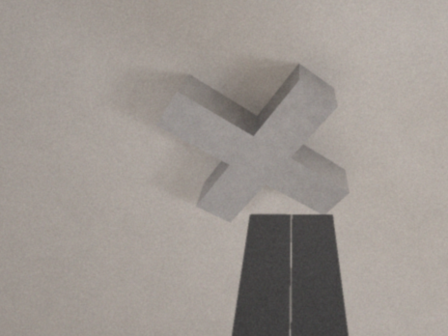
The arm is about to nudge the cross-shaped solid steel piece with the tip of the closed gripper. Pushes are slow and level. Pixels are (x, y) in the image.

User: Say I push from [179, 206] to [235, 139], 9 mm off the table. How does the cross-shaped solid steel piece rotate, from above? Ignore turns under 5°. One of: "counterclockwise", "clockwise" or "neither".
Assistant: clockwise
